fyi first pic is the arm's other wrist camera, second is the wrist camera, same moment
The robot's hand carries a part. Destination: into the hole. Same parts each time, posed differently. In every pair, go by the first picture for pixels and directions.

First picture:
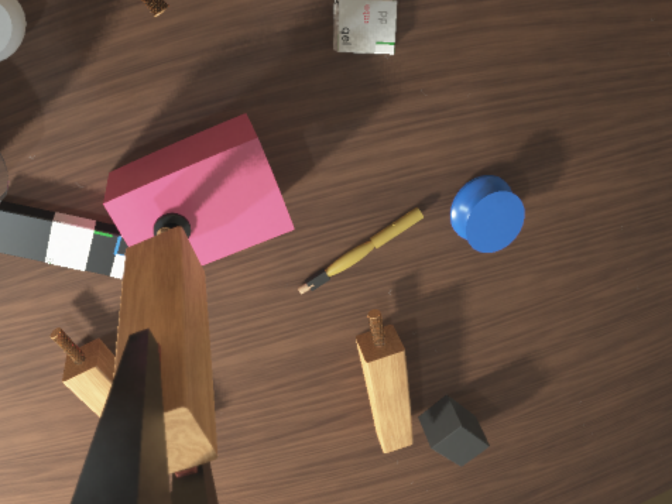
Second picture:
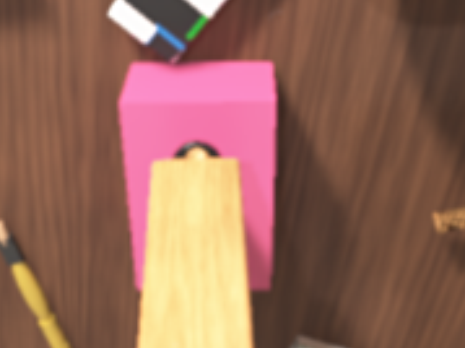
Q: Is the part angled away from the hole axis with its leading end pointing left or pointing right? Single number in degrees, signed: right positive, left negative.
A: +1.0
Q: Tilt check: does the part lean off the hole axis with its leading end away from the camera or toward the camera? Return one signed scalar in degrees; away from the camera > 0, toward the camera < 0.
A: +2.5
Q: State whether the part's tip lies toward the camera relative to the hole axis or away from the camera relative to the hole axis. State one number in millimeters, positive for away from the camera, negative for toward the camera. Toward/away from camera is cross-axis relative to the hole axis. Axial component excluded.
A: +0.9
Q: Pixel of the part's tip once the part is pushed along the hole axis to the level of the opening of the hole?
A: x=165, y=234
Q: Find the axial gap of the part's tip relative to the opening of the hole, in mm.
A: 0.3 mm

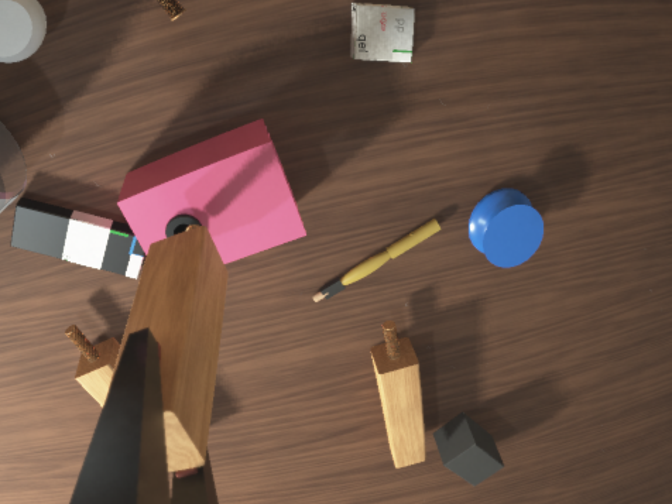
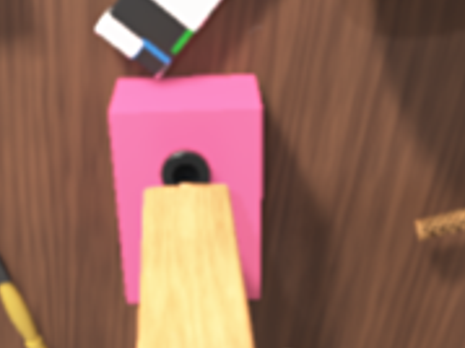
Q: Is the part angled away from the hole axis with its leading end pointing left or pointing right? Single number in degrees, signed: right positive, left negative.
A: +4.3
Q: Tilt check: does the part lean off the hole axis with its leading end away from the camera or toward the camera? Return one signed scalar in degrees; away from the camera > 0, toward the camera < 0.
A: +0.1
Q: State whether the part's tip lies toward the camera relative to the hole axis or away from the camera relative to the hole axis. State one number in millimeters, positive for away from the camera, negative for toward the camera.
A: -2.4
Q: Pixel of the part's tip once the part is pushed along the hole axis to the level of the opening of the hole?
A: x=194, y=228
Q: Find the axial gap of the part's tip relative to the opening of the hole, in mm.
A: 3.0 mm

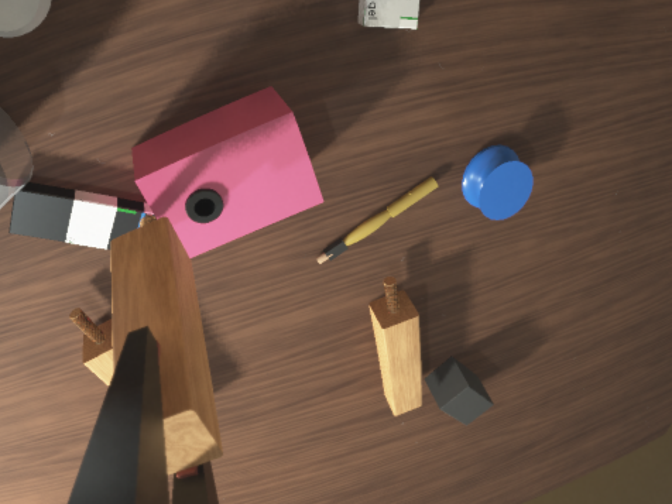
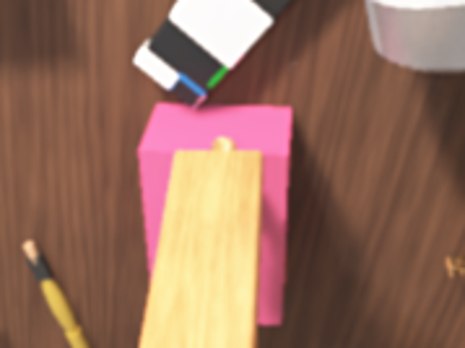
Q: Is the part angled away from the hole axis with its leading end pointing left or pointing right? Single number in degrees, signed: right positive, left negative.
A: +0.7
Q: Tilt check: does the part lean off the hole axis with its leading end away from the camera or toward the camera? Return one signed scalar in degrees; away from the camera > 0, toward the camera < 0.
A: +2.9
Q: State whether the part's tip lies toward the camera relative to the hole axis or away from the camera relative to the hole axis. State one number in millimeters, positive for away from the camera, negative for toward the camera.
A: +1.4
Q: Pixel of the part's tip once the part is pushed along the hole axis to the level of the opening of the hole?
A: x=148, y=222
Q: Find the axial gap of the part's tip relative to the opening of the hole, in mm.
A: 0.3 mm

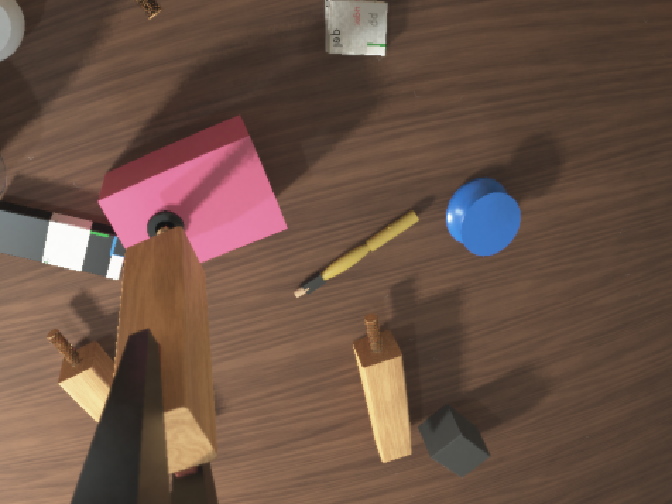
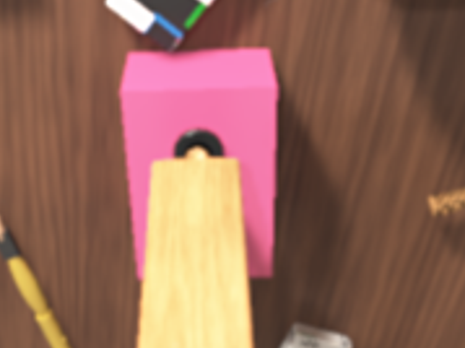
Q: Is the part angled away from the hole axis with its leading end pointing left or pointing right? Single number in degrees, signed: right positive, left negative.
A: 0.0
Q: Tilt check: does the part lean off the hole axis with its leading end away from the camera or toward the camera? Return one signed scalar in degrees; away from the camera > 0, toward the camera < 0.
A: 0.0
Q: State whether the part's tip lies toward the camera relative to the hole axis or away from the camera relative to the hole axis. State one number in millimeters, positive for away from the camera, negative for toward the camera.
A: +0.5
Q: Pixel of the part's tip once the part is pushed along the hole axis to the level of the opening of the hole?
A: x=165, y=230
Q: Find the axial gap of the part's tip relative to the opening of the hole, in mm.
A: 3.6 mm

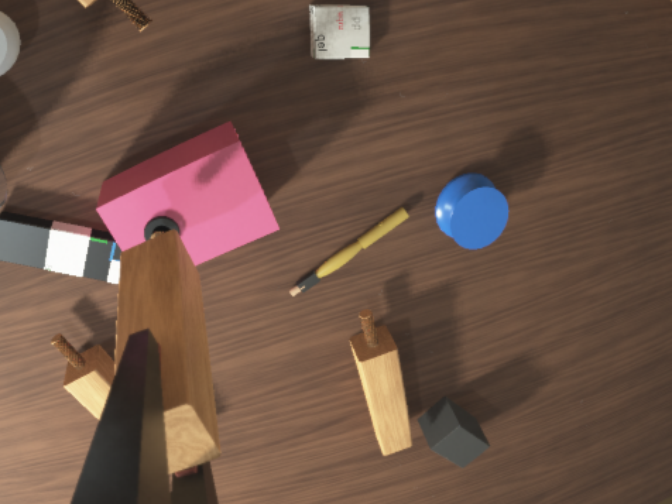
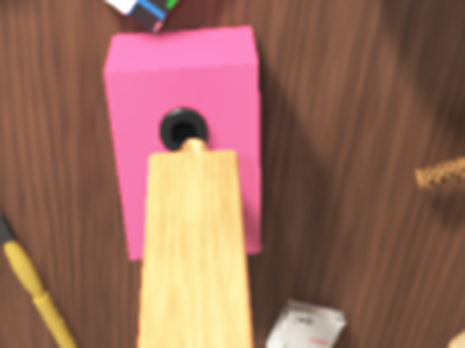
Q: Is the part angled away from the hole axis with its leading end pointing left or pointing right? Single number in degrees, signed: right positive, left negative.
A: -1.1
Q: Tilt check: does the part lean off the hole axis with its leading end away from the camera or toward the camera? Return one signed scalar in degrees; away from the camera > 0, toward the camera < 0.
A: +0.8
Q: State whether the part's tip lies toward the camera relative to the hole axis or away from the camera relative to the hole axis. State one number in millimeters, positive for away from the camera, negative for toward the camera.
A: -3.4
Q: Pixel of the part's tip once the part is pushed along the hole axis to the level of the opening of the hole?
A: x=159, y=227
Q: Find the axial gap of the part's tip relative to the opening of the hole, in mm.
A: 11.1 mm

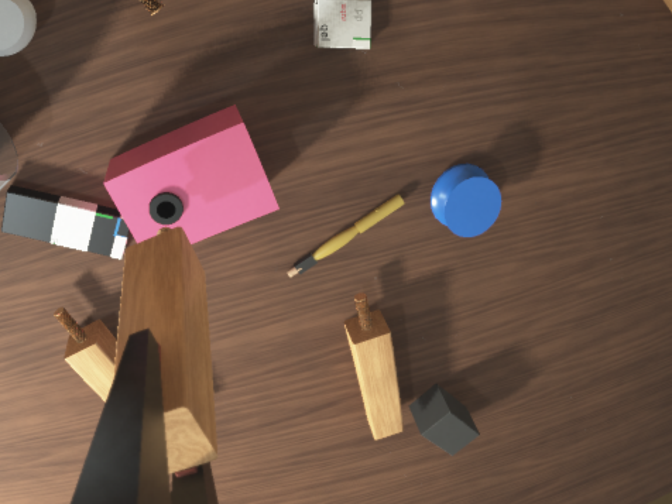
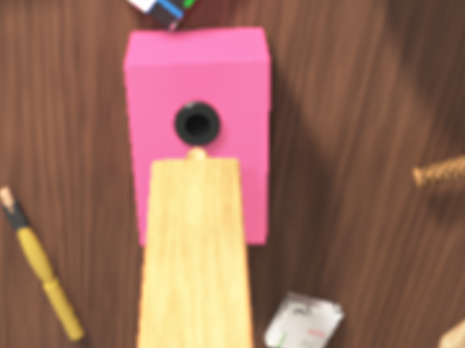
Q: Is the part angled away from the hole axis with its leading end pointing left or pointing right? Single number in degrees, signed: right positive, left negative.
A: 0.0
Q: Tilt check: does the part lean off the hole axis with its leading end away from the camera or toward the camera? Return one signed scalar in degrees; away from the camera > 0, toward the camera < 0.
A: 0.0
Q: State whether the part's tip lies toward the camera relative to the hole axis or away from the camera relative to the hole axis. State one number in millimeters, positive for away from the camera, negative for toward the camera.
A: 0.0
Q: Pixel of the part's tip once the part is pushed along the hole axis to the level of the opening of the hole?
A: x=166, y=209
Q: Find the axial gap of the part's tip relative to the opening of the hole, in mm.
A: 25.6 mm
